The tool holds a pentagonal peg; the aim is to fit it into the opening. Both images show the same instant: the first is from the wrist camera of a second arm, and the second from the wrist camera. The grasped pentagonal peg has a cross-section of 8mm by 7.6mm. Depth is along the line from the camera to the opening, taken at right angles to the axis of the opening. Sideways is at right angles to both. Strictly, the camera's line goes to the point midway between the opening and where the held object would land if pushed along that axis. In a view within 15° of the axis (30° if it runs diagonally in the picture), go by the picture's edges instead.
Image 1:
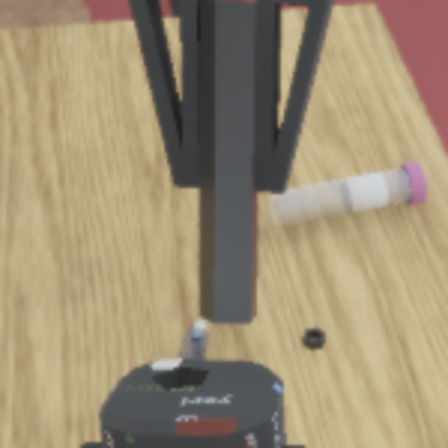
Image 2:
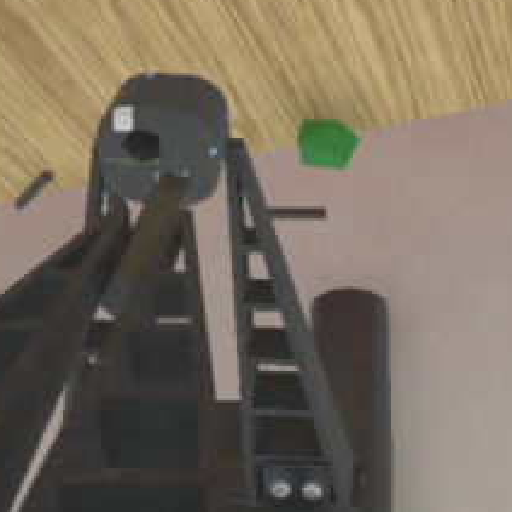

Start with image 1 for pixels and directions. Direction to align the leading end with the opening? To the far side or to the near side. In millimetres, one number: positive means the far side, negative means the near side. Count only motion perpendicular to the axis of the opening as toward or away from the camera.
+5.1

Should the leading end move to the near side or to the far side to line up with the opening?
far side

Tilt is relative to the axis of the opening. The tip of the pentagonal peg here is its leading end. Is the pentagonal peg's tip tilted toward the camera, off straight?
Yes.

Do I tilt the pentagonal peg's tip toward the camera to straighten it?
No.

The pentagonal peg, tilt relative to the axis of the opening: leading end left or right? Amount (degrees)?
left, 5 degrees

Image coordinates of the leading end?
(229, 318)

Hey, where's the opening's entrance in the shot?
(181, 377)

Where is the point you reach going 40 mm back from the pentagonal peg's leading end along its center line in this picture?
(231, 12)

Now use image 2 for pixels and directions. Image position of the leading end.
(173, 189)

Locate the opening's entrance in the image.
(142, 145)

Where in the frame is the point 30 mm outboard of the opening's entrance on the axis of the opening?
(99, 234)

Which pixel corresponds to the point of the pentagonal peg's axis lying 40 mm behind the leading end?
(124, 297)

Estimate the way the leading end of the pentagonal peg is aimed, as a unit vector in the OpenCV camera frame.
[-0.02, -0.42, 0.91]

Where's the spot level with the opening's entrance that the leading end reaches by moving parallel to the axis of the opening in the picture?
(185, 161)

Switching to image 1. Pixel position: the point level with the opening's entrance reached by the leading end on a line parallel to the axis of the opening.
(234, 388)
